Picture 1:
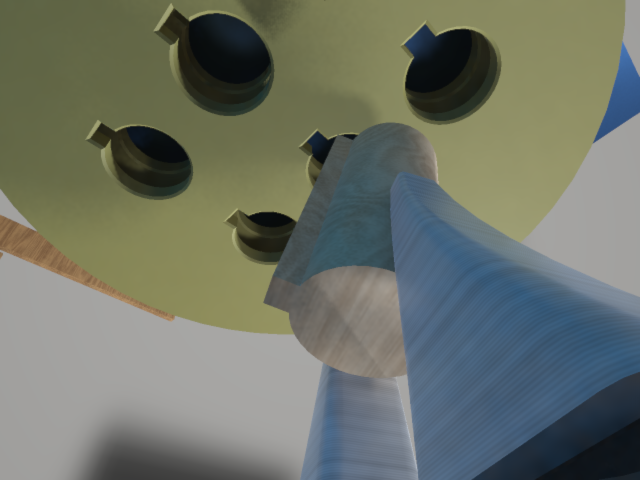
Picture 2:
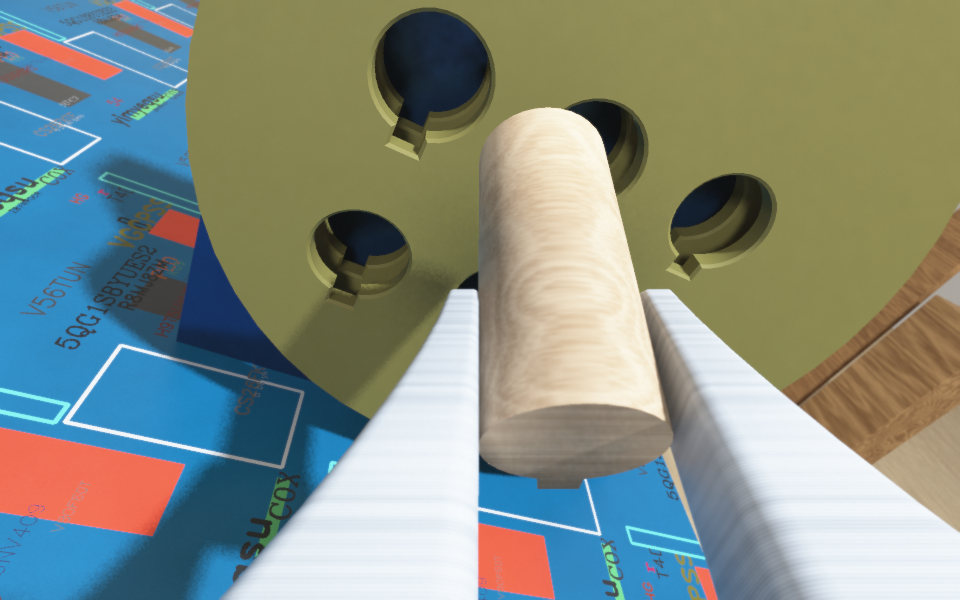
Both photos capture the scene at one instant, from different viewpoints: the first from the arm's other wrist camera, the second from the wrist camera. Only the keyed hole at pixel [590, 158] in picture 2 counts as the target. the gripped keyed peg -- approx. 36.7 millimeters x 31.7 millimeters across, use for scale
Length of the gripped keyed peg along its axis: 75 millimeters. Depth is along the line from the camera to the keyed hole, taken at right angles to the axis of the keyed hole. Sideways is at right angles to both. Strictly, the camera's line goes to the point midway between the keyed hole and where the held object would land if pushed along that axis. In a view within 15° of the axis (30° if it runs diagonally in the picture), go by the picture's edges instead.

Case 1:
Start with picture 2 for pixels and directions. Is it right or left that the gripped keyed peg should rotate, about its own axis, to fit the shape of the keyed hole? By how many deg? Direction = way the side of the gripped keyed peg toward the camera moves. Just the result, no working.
26.0° right
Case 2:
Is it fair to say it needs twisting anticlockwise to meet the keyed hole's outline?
No
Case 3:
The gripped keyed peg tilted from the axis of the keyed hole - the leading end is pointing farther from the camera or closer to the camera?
Closer
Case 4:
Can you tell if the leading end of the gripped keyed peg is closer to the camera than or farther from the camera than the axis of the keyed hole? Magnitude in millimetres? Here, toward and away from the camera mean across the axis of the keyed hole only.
14.4 mm closer
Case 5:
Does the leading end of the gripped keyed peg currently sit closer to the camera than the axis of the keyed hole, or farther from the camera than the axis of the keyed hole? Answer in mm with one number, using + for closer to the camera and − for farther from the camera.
14.4
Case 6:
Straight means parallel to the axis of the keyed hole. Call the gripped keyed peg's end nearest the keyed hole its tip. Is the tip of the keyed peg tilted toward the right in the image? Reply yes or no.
yes
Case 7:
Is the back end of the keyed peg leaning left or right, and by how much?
Left, 9.3°
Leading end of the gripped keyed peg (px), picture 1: (389, 167)
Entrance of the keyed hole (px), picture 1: (347, 171)
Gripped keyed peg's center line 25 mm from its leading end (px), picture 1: (384, 203)
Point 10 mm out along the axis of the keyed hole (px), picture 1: (350, 185)
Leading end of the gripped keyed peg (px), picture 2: (541, 164)
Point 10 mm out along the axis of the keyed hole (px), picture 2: (597, 171)
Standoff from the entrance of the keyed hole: 21.2 mm
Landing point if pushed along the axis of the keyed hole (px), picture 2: (531, 136)
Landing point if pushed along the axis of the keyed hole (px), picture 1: (379, 137)
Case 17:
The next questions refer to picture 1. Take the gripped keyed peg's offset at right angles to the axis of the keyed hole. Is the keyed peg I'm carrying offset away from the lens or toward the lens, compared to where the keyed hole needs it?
It's offset toward the lens.
